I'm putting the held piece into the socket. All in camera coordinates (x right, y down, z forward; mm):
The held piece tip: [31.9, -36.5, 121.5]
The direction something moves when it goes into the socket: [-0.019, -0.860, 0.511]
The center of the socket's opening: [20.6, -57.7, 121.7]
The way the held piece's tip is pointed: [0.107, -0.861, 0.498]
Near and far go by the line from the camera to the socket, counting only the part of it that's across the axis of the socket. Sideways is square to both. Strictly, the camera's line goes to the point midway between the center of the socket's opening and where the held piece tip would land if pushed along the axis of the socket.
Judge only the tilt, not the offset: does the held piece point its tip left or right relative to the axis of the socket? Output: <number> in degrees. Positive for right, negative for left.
7

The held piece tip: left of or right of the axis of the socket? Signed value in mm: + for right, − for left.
6.8

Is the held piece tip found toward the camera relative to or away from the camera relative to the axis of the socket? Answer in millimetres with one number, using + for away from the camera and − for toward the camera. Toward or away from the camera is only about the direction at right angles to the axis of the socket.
13.7
